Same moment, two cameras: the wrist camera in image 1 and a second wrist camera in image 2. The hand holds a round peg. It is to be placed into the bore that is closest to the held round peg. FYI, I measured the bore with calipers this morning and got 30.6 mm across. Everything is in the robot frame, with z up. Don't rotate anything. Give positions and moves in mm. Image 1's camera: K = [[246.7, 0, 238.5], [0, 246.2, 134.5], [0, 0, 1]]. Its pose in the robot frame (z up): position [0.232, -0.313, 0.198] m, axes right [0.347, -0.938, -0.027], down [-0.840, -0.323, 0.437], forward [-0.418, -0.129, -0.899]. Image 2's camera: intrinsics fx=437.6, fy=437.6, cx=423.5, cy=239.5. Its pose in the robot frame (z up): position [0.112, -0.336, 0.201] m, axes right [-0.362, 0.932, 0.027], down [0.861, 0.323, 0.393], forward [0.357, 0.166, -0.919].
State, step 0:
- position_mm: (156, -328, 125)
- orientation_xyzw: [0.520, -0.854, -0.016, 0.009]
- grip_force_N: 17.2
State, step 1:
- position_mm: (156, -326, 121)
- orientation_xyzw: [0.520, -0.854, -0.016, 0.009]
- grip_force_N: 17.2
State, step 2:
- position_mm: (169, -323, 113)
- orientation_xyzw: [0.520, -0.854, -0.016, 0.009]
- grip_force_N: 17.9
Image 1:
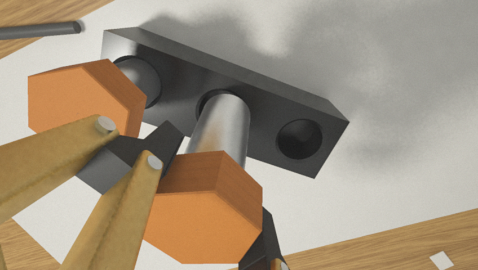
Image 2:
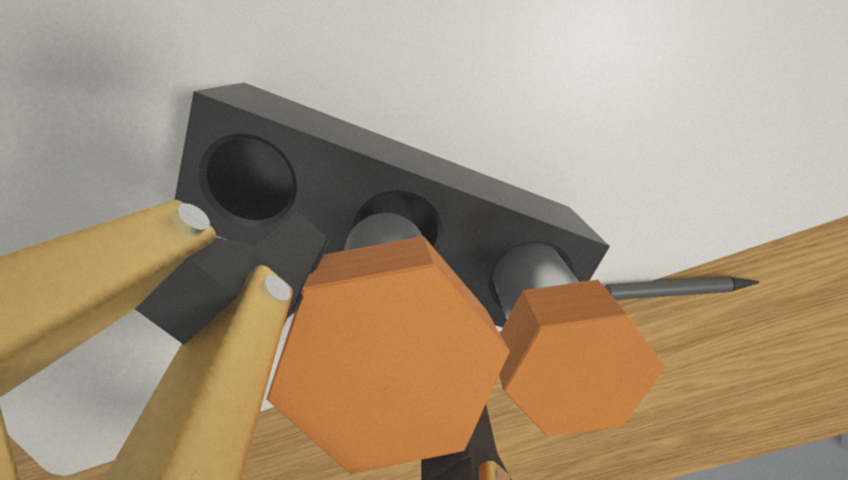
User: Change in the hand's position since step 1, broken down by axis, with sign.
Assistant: (13, 3, -8)
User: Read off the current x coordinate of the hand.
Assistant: 169
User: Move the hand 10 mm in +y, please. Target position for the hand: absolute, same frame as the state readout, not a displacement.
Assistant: (169, -313, 113)
